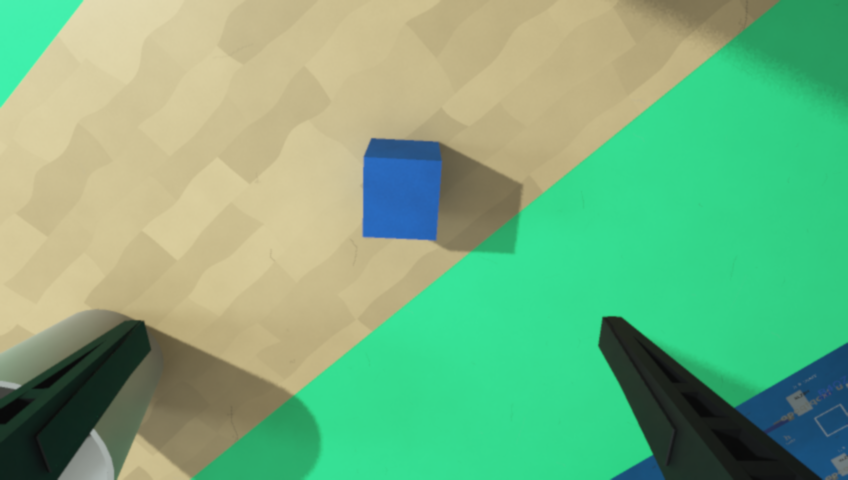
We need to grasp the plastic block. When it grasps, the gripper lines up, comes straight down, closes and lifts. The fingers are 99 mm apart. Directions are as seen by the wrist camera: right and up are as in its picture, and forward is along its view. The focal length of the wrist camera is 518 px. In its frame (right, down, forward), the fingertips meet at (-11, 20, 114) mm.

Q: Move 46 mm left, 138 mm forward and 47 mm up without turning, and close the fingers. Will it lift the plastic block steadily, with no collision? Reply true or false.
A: false

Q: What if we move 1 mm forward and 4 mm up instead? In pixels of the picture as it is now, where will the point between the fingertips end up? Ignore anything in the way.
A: (375, 315)
